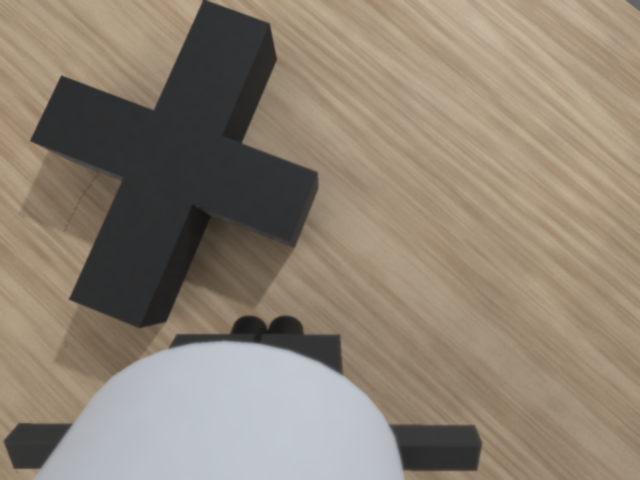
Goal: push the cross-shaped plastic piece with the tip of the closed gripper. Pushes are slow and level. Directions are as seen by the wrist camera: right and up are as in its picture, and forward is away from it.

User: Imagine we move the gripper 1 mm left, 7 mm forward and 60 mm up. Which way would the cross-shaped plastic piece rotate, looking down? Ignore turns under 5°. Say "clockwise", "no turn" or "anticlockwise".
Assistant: anticlockwise
